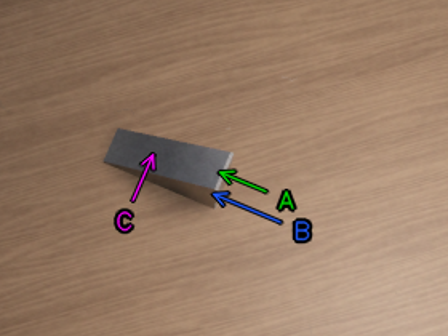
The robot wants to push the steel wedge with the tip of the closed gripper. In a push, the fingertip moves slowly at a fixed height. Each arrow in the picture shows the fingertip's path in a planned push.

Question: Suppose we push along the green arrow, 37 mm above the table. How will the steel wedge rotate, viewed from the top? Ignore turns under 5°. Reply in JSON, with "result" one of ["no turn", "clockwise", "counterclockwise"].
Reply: {"result": "no turn"}
